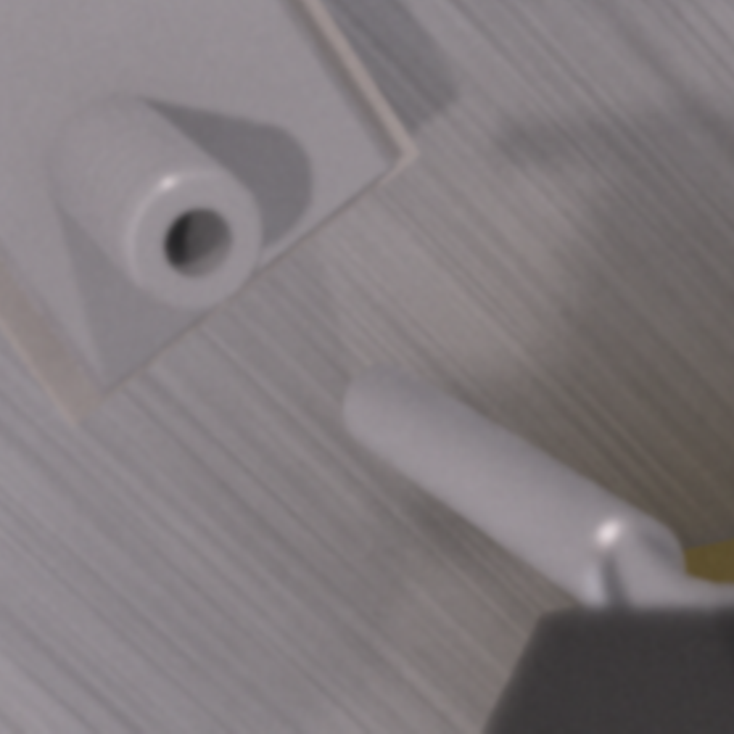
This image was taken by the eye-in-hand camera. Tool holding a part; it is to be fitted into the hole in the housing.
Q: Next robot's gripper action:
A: Swing the part's tail end 2 degrees to the right and 9 degrees toward the bottom of the picture, pivoting on its leading end. Then slide it straight in.
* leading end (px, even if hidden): (380, 404)
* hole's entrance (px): (198, 242)
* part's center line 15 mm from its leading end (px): (510, 489)
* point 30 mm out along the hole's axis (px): (409, 445)
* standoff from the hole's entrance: 25.6 mm
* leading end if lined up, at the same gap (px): (371, 409)
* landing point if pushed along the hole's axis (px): (205, 238)
